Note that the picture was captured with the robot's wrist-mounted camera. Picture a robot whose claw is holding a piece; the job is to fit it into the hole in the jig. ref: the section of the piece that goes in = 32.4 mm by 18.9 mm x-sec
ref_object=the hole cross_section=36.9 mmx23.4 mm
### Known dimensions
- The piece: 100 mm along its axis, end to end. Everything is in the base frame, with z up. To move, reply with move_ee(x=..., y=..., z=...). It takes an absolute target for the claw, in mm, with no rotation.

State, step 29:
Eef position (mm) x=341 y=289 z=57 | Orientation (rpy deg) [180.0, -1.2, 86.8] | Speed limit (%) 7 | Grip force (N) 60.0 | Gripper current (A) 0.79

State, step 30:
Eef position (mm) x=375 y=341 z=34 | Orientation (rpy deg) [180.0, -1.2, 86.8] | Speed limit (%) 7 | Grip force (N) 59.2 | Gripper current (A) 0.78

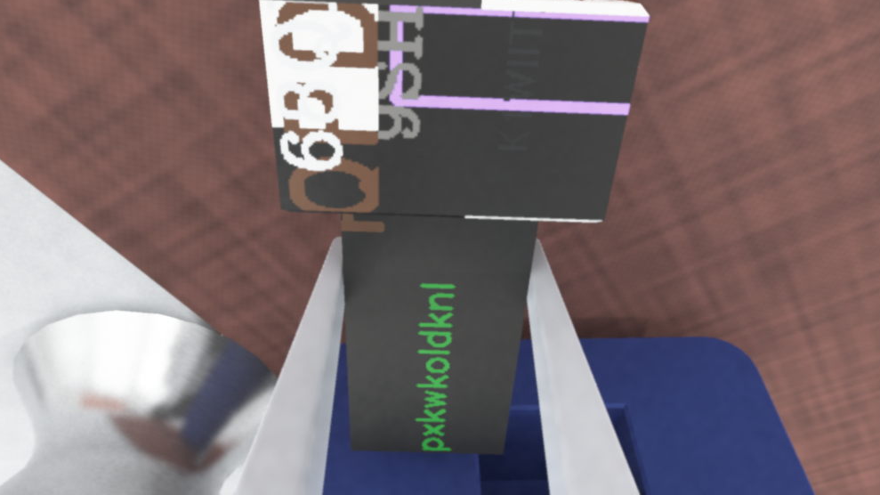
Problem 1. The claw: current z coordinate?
34 mm

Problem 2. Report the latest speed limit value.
7%
